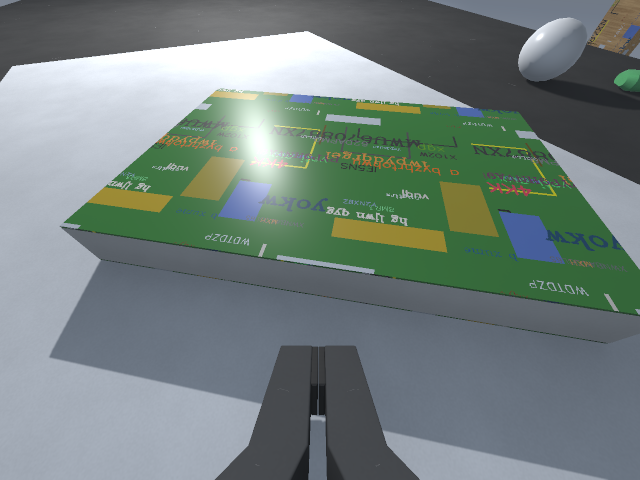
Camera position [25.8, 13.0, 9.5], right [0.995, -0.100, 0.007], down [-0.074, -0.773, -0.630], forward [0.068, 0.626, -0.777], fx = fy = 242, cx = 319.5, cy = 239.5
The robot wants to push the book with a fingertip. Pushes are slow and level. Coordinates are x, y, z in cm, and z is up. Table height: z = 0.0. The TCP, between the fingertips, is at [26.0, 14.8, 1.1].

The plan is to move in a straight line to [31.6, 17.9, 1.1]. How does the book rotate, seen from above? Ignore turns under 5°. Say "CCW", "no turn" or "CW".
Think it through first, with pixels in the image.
The push goes from [318, 359] to [447, 264].
In the image, it goes mostly right.
The center of mass is at [346, 172].
The push's line passes below the center of mass.
Pushing right, below the center of mass, turns it counterclockwise.
Answer: CCW

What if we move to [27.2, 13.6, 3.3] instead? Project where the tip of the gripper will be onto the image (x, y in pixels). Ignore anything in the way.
[383, 391]

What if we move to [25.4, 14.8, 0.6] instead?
[300, 364]
